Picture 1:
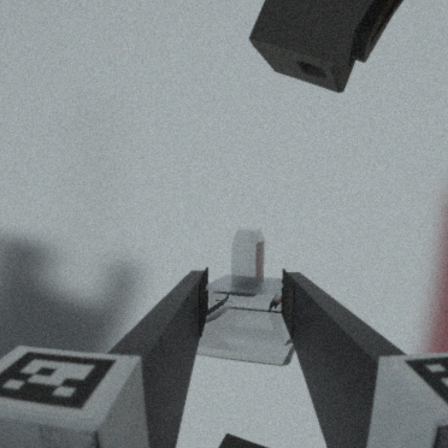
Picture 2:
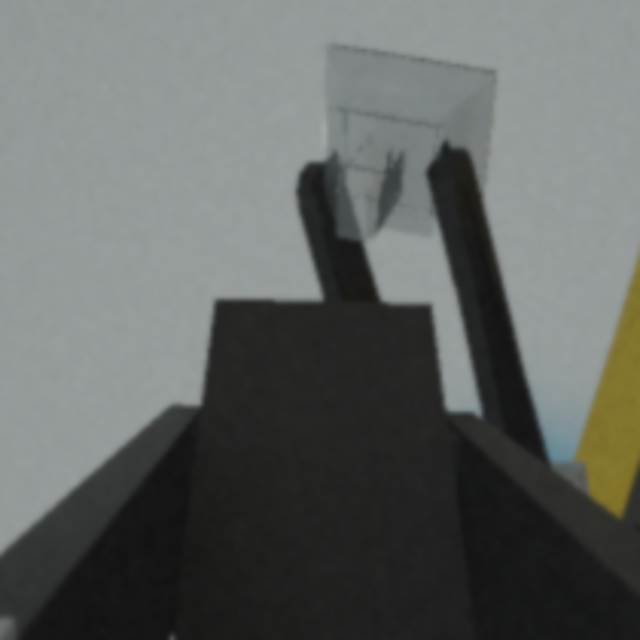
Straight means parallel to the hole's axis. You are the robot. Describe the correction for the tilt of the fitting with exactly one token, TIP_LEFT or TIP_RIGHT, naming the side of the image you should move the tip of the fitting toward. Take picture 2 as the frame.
TIP_RIGHT
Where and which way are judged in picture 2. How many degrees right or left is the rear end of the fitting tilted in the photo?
21° right.
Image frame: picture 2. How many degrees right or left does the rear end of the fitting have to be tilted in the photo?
21° left.
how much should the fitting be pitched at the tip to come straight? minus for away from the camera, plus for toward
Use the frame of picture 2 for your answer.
-3°
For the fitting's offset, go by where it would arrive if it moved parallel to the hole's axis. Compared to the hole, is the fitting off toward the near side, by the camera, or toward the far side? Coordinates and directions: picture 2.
Toward the far side, 3 mm.
